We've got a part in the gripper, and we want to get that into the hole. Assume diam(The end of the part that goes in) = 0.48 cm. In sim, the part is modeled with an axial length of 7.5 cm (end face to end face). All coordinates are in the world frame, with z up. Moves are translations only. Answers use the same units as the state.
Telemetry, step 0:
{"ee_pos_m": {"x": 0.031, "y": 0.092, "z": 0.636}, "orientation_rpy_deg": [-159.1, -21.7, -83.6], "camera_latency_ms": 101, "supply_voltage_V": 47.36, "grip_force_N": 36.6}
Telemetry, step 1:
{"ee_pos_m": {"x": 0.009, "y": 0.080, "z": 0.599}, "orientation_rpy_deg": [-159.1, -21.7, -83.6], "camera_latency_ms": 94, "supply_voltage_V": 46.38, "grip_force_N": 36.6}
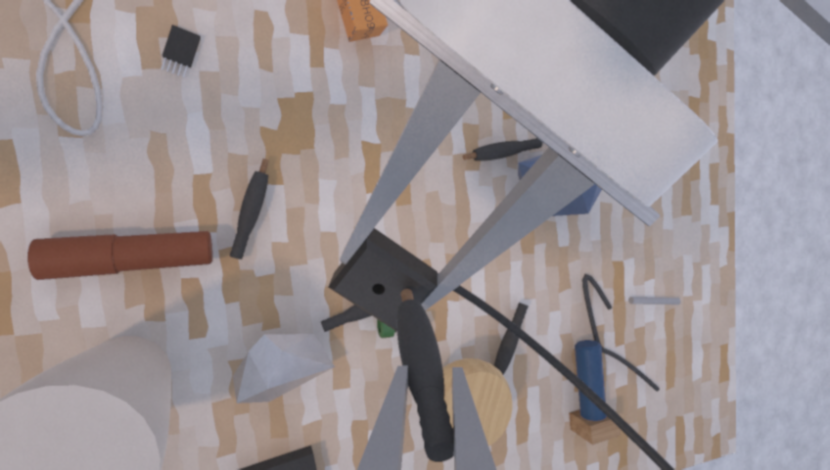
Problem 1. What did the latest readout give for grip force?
36.6 N

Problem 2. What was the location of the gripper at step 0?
{"x": 0.031, "y": 0.092, "z": 0.636}

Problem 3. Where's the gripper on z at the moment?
0.599 m
